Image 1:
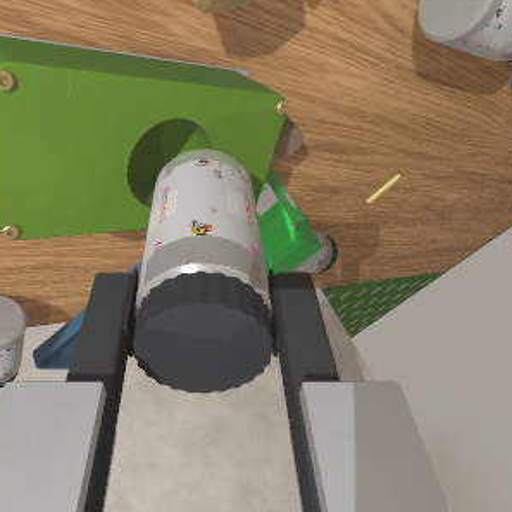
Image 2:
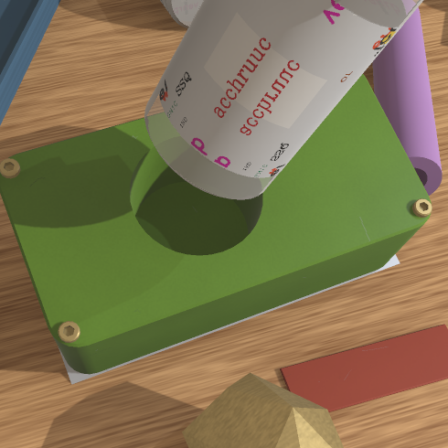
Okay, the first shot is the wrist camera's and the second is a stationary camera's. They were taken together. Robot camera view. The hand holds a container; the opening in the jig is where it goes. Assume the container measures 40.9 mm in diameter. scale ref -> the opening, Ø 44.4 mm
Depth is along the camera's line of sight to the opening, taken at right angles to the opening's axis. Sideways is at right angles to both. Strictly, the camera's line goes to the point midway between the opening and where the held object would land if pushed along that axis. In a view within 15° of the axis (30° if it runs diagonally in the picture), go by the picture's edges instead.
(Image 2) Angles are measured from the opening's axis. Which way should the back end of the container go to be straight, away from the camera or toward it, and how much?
Toward the camera, 21 degrees.
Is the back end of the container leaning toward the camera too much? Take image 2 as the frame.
No
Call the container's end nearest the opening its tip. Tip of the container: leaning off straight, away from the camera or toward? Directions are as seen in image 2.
Toward
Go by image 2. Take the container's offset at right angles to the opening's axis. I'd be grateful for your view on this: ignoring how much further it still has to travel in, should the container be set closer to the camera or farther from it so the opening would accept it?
farther
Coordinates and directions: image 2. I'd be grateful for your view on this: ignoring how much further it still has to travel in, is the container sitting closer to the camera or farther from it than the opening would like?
closer
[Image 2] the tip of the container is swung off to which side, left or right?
left
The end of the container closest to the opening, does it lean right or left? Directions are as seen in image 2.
It leans left.
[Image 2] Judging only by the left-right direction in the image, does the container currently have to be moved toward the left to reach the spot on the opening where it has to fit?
Yes
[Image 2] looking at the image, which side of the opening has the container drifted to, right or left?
right
